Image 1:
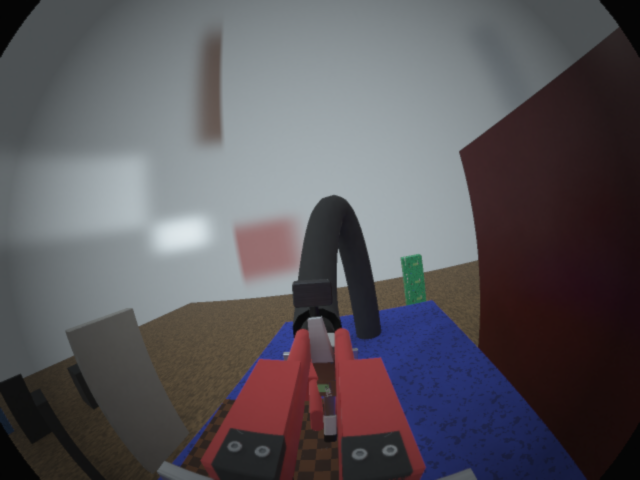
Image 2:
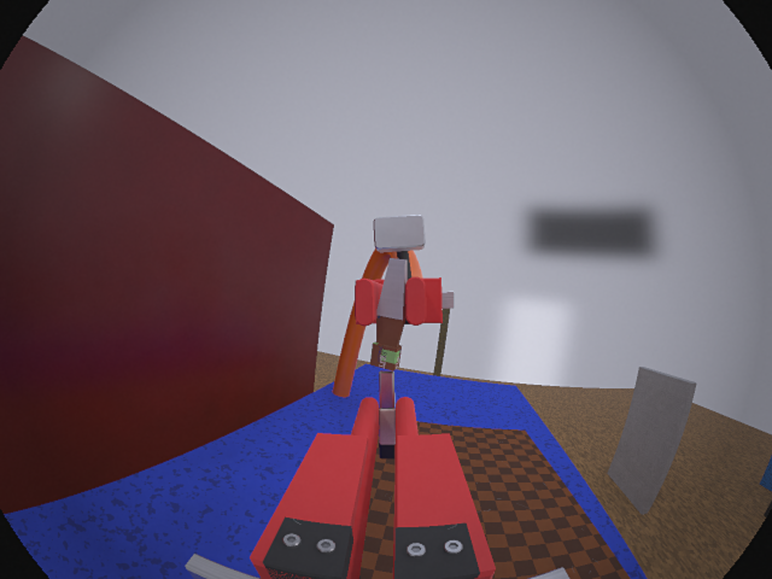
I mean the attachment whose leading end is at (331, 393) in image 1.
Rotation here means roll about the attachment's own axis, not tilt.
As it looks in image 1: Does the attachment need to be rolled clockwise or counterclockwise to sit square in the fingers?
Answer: counterclockwise
